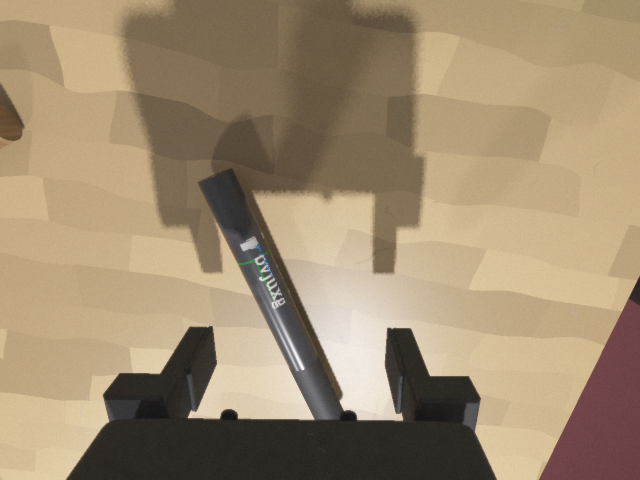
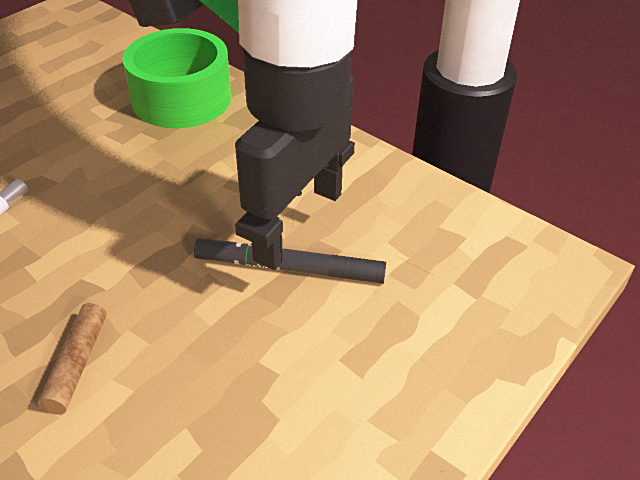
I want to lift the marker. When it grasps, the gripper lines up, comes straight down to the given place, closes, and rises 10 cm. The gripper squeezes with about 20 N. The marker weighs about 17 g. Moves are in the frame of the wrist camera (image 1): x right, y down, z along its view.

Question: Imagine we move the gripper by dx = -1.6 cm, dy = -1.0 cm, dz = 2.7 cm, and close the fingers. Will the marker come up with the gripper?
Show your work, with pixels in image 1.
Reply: Open fingertips: (198, 309) and (342, 310)
Their height above the table: 0.6 cm
Way in: clear.
The fingers overlap it by 1.0 cm from their tips.
Width at the pads: 2.2 cm
Once gripped, the pads press on it head-on.
Weight: about 17 g
Center of mass: (279, 311), 0.0 cm horizontally from the middle of where it's gripped
The pads can hold that.
Answer: Yes.
